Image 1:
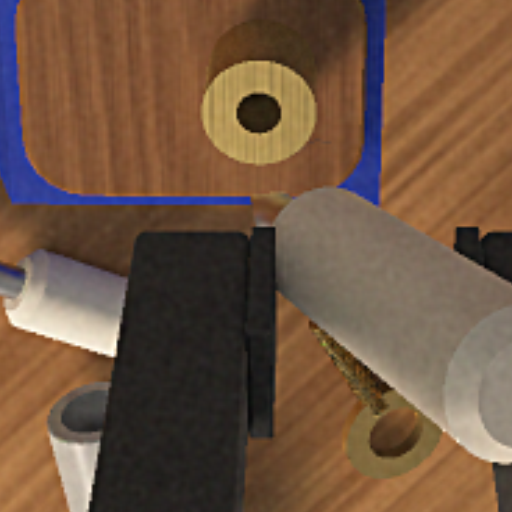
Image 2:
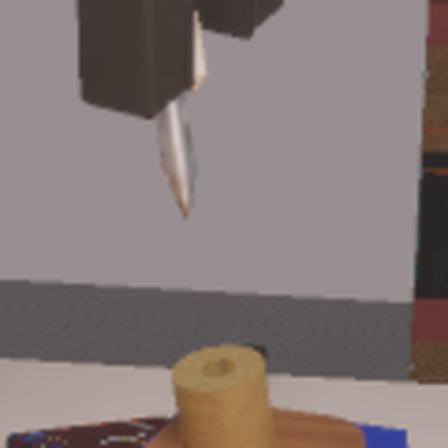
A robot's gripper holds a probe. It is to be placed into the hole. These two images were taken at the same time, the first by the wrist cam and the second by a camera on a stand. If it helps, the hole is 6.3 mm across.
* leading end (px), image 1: [253, 198]
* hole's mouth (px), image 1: [259, 113]
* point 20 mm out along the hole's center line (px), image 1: [254, 178]
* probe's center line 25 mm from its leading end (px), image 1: [330, 252]
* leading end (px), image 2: [187, 219]
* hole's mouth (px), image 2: [217, 368]
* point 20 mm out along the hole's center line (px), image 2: [201, 263]
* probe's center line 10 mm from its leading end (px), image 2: [178, 160]
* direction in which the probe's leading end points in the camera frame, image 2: [0.15, 0.99, 0.03]
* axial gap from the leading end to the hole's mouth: 28 mm
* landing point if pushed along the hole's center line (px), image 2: [210, 367]
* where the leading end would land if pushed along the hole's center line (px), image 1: [259, 104]
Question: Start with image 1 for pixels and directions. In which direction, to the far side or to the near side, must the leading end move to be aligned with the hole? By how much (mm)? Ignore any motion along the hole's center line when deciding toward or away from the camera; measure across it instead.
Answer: far side, 1 mm
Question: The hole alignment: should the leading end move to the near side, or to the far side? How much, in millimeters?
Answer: far side, 1 mm
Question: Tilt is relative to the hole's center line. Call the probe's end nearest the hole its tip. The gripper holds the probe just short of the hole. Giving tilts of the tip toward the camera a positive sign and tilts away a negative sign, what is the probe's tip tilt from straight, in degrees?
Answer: -15.2°
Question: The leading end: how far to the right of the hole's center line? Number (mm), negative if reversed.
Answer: 0
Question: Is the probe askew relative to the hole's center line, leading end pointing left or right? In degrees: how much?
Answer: left, 20.0 degrees
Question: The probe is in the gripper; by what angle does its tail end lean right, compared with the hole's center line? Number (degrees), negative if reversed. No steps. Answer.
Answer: 20.0
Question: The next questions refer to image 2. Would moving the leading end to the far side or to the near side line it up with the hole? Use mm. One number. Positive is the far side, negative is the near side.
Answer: -1
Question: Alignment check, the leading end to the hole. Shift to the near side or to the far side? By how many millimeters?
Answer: near side, 1 mm
